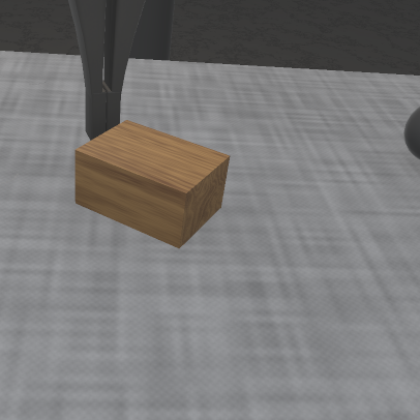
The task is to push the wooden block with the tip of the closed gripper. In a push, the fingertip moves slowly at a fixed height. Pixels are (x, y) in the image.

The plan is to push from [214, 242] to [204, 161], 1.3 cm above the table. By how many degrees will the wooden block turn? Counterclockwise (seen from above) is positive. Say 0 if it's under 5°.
28

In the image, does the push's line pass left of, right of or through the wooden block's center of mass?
Right of it

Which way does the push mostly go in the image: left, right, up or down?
up
